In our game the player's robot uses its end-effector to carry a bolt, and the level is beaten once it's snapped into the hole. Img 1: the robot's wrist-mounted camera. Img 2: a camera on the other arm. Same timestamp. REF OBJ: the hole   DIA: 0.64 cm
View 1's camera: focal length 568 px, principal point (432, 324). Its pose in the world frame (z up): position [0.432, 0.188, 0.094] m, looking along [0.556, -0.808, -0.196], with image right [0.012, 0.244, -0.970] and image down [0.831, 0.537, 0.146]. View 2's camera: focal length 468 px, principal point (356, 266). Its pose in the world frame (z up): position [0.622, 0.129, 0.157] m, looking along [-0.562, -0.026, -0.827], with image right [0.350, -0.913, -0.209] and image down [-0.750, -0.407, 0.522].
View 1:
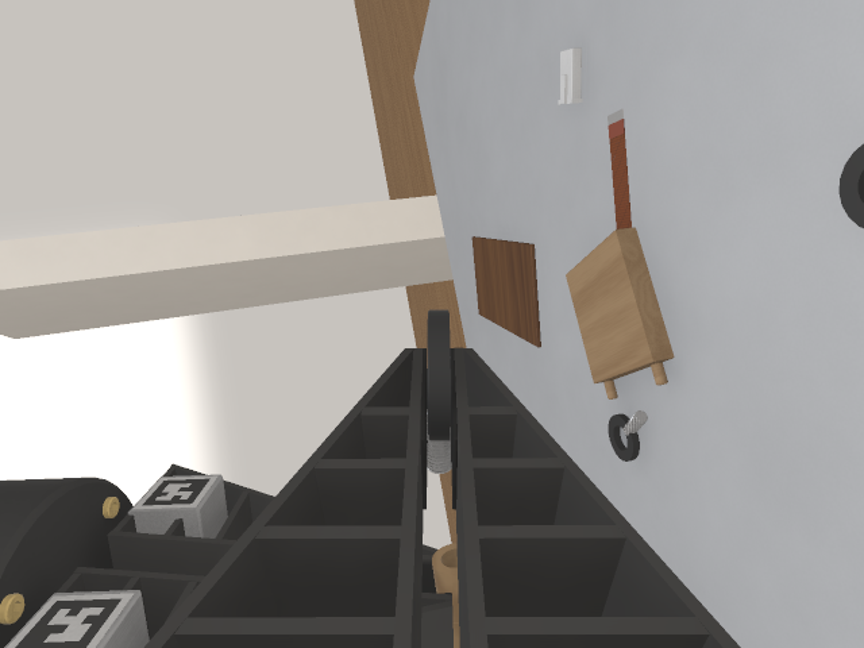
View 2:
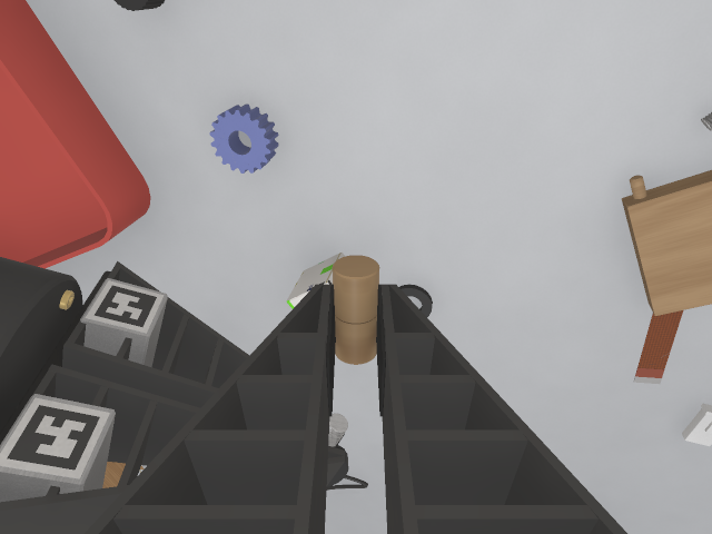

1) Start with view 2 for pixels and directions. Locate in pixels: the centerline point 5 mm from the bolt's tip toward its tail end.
(332, 432)

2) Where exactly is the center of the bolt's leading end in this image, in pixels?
(338, 422)

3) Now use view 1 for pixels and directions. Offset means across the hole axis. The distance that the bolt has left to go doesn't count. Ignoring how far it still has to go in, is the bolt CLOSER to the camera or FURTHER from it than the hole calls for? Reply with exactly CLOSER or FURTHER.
CLOSER

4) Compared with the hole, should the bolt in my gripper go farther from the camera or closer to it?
It should go farther from the camera.

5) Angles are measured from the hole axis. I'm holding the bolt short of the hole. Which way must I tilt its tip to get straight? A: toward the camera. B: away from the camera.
A

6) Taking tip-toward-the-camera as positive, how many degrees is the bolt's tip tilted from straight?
-22.8 degrees

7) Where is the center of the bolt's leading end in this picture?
(439, 462)

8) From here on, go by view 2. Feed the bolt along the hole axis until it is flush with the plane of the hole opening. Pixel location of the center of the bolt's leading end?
(336, 351)

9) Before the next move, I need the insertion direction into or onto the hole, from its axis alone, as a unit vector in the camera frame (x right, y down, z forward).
[0.00, -0.86, -0.50]

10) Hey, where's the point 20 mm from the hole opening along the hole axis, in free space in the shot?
(356, 408)

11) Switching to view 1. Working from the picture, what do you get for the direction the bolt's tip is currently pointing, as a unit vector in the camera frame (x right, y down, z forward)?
[0.01, 0.81, 0.58]

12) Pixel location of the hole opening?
(455, 558)

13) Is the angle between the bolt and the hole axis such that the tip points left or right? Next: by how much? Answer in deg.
left, 5.3 degrees

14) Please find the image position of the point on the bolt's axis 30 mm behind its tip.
(438, 342)

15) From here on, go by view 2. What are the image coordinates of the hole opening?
(356, 350)

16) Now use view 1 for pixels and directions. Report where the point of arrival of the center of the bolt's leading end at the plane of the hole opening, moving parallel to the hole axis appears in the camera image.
(455, 572)

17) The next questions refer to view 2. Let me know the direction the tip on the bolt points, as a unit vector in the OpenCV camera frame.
[0.38, -0.74, -0.55]

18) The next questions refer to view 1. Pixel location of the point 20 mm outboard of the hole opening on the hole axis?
(443, 474)
